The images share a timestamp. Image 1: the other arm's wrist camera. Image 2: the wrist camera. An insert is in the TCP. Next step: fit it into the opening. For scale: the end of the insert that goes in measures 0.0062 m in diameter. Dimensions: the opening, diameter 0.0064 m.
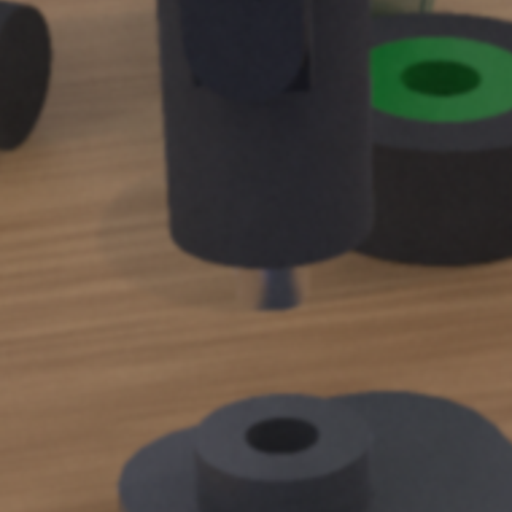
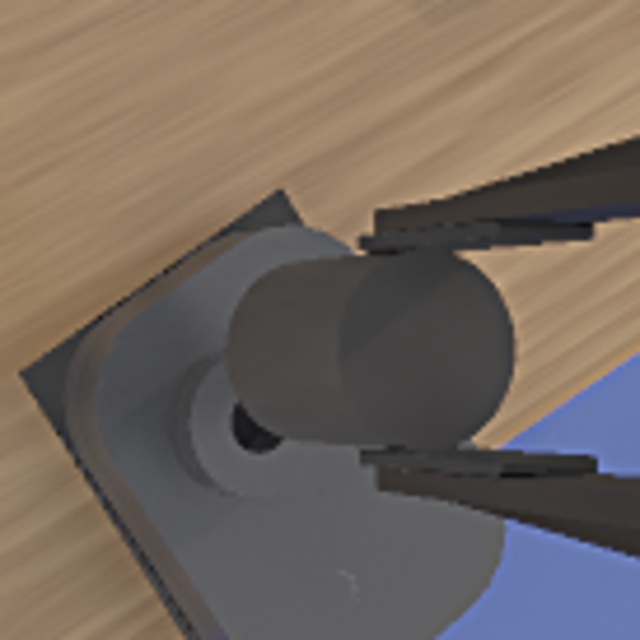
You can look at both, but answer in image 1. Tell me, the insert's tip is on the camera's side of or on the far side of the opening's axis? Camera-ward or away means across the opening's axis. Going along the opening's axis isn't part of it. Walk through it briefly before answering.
Image 1: leading end at (273, 296), opening at (282, 435)
Image 2: leading end at (279, 351), opening at (259, 422)
Let g be the gap along the axis, d the offset away from image 1's camera, and s the offset to the right in image 1
s ≈ -0.3 mm
In image 1 it looks 11.9 mm out along the axis: 0.87 g + 0.49 d = 11.9
In image 2 it looks -7.0 mm across the axis (down is positive): -0.95 d - 0.33 s = -7.0
Solving: g = 9.5 mm, d = 7.5 mm
=> Far side

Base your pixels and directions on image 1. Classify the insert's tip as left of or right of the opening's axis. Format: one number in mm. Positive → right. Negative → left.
-0.3

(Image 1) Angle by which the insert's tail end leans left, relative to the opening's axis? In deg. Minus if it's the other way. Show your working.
Leading end at (273, 296)
10 mm back along its center line: (269, 189)
If it were straight, that would be at (269, 189)
The difference has a component of 0.0 px left
At about 11.97 px/mm, that's 0.0 / 11.97 = 0.0 mm
Its tail end leans asin(0.0 / 10) = 0° that way
=> 0
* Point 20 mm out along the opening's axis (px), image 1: (274, 220)
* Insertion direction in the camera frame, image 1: [0.05, 0.88, 0.48]
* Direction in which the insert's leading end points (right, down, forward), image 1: [0.05, 0.88, 0.48]
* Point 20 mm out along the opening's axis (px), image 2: (350, 427)
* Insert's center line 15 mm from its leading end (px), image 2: (351, 350)
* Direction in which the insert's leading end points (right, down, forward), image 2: [-0.50, 0.03, 0.86]
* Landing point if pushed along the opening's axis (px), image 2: (239, 351)
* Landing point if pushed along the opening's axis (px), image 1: (276, 393)
